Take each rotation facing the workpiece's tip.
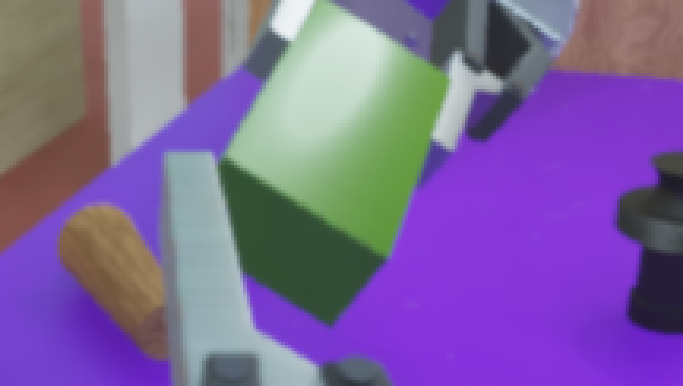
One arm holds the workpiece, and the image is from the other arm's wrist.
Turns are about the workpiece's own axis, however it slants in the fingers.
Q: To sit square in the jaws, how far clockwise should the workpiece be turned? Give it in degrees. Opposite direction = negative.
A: 3
